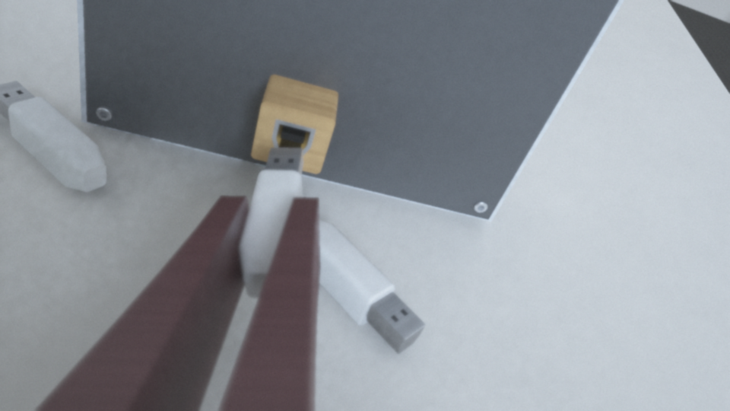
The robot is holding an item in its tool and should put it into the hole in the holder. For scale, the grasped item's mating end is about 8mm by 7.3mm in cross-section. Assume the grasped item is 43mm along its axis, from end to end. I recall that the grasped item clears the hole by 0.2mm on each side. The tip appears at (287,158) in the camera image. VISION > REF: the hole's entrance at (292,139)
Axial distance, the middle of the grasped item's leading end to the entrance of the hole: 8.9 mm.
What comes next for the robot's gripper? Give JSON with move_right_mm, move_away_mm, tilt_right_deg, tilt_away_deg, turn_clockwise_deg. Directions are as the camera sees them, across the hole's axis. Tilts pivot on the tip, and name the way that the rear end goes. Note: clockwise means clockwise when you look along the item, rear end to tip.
{"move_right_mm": 0.0, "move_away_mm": 0.0, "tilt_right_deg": 0, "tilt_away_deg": 0, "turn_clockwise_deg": 16}
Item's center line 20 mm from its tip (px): (277,210)
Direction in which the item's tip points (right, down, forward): [0.02, -0.65, 0.76]
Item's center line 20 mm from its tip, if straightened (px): (277,210)
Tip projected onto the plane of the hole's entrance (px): (292,139)
